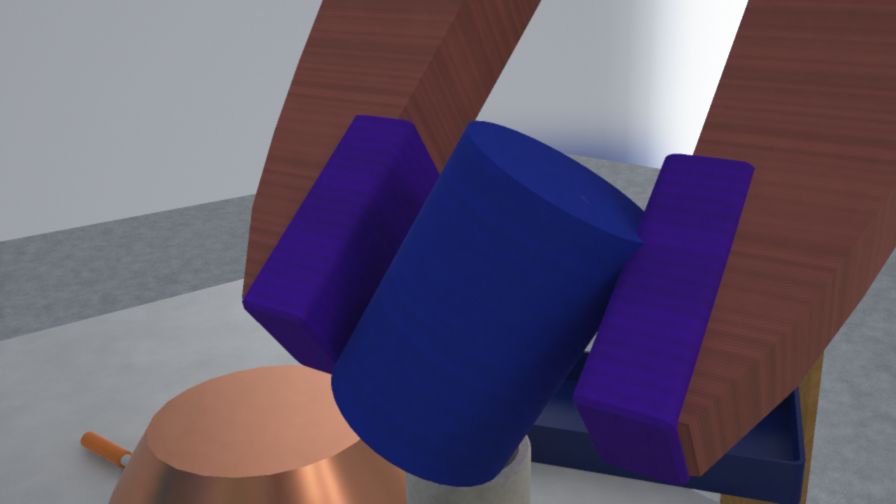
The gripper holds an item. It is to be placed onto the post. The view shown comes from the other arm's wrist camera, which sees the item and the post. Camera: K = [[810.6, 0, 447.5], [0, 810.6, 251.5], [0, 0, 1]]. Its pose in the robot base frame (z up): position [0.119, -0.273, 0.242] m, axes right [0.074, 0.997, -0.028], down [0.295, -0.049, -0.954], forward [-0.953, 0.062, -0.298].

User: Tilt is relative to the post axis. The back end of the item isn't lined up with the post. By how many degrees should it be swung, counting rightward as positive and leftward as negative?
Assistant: -30°
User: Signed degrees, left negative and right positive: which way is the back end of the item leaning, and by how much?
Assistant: +30°
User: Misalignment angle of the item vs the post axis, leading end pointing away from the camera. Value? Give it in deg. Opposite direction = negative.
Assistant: 1
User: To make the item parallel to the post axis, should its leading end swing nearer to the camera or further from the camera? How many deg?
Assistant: nearer, 1°
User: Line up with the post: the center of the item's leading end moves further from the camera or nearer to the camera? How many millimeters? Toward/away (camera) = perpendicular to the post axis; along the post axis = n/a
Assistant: further, 13.5 mm
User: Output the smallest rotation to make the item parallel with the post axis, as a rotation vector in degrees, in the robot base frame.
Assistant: [29, -3, -3]
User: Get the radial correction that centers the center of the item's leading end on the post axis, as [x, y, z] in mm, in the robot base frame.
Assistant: [-13.1, 6.2, 1.4]
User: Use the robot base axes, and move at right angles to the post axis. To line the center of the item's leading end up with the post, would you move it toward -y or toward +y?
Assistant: +y
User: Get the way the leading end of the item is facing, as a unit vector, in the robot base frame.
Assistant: [-0.14, -0.48, -0.86]
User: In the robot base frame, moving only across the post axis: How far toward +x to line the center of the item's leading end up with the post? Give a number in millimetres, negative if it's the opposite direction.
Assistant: -13.1
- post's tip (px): (467,444)
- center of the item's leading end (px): (419,414)
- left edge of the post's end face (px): (403,447)
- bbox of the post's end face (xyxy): [404, 408, 530, 486]
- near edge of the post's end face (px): (470,486)
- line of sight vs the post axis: 53°
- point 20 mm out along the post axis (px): (463,306)
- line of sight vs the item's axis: 58°
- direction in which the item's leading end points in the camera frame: [-0.47, 0.81, 0.36]
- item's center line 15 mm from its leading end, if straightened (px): (412,288)
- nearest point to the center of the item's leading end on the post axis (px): (464,348)
